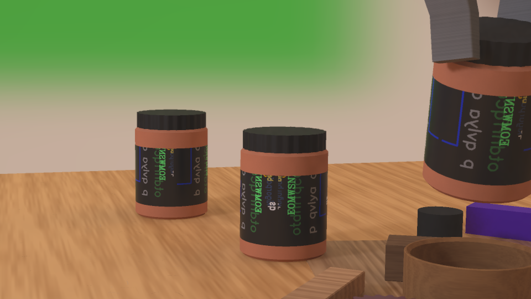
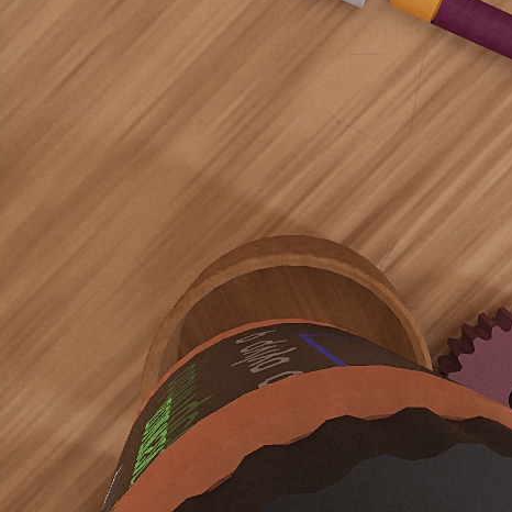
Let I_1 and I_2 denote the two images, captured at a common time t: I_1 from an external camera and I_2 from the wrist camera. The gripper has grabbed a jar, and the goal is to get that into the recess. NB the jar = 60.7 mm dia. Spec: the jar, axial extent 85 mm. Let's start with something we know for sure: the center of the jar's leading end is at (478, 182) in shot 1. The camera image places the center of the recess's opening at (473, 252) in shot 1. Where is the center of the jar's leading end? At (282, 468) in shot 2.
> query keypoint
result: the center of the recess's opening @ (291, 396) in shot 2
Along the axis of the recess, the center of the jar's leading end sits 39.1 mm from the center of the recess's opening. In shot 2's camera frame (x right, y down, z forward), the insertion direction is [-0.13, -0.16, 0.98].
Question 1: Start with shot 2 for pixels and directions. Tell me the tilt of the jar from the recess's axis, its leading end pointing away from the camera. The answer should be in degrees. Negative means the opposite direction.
10.3
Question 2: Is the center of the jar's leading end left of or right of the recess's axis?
Left
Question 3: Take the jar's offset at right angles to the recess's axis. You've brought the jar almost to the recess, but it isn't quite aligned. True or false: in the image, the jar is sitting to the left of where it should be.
True
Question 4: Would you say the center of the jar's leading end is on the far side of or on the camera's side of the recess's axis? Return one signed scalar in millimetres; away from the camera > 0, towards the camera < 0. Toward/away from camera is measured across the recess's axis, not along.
-0.6
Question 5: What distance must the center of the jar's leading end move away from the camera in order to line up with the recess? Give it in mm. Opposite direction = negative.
0.6
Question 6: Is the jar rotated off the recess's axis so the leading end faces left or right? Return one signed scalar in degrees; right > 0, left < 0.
-8.9
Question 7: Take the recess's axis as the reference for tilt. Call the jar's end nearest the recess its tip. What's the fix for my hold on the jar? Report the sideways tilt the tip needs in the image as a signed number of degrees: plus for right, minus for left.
8.9°
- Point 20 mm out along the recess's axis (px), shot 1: (474, 216)
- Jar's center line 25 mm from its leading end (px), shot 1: (483, 139)
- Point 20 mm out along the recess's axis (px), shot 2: (290, 429)
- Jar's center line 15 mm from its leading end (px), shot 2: (294, 495)
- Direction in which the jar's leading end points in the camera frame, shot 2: [-0.29, 0.01, 0.96]
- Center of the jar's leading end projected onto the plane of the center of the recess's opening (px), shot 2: (287, 394)
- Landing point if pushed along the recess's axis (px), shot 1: (475, 252)
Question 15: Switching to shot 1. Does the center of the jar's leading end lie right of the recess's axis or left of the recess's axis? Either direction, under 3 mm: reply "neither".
neither
